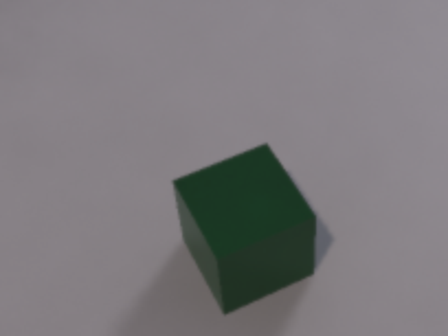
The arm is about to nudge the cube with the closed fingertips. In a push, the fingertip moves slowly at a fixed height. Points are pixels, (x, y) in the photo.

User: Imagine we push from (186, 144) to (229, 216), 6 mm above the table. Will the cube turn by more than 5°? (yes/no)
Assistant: no

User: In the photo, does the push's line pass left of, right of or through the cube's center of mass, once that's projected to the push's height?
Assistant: Through it

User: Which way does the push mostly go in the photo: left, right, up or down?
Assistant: down
